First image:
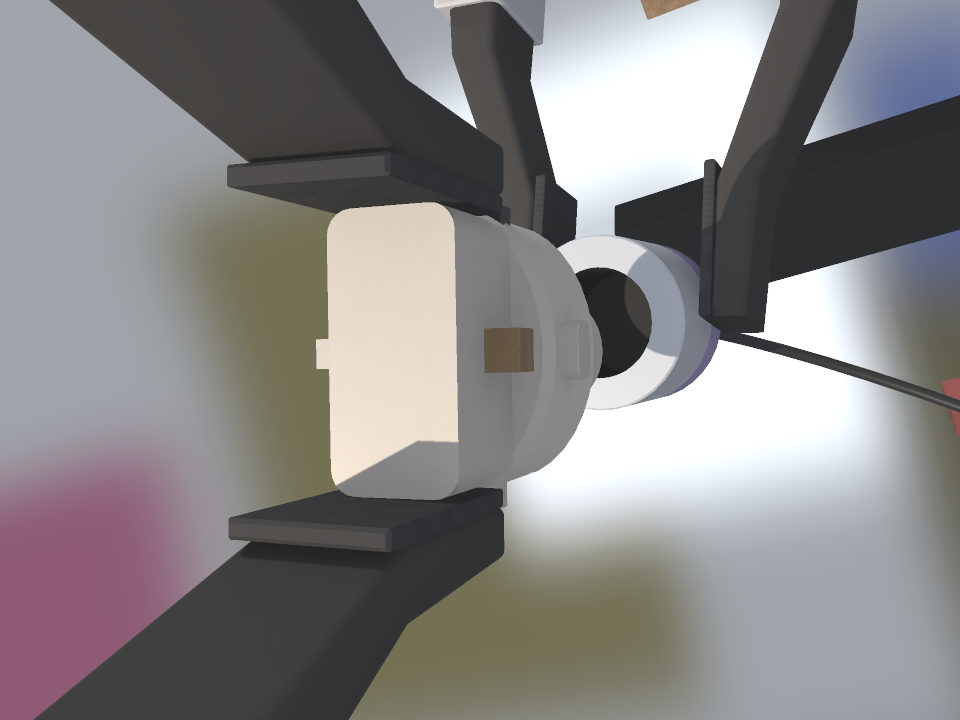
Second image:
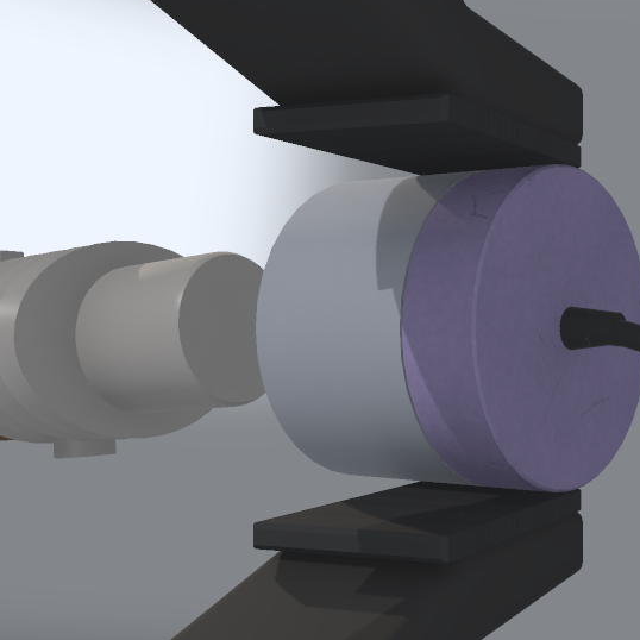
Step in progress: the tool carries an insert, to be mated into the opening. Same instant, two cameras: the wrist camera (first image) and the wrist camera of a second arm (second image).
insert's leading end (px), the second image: (236, 328)
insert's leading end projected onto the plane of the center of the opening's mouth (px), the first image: (598, 347)
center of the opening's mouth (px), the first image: (598, 322)
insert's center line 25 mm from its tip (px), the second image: (115, 342)
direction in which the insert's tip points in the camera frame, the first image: [0.37, -0.01, 0.93]
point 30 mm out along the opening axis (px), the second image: (196, 328)
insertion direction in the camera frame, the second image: [0.85, 0.00, -0.53]
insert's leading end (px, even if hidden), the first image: (545, 351)
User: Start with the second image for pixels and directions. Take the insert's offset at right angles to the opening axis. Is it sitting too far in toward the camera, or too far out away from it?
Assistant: Too far out away from it
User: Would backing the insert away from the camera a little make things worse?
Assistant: Yes
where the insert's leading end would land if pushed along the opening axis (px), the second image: (389, 328)
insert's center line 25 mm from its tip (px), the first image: (495, 351)
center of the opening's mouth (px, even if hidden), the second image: (362, 328)
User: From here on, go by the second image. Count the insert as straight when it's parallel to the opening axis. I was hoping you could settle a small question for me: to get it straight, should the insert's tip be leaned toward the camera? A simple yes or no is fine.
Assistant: Yes
